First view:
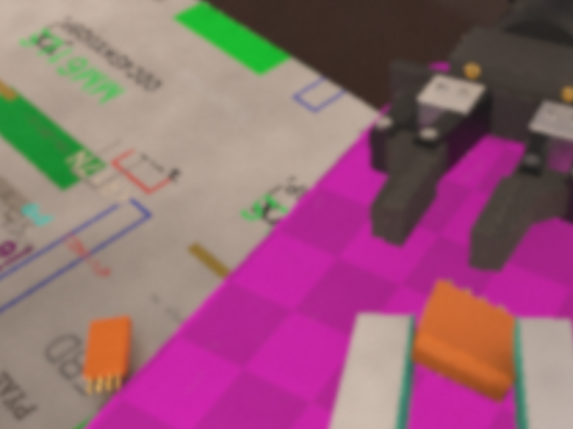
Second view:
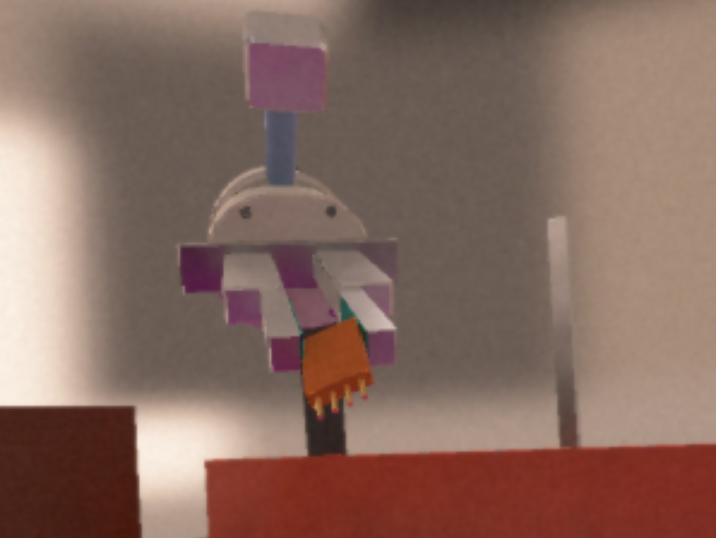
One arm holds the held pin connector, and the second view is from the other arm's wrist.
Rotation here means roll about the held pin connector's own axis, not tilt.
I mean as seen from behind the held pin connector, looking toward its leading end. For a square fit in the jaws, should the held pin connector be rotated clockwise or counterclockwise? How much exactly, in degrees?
Counterclockwise, 25°
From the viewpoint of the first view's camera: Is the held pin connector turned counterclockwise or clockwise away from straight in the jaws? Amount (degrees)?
Clockwise, 25°
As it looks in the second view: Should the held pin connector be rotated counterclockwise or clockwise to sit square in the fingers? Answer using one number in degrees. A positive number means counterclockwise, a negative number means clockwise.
-25
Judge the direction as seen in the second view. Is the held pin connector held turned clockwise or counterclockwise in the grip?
Counterclockwise
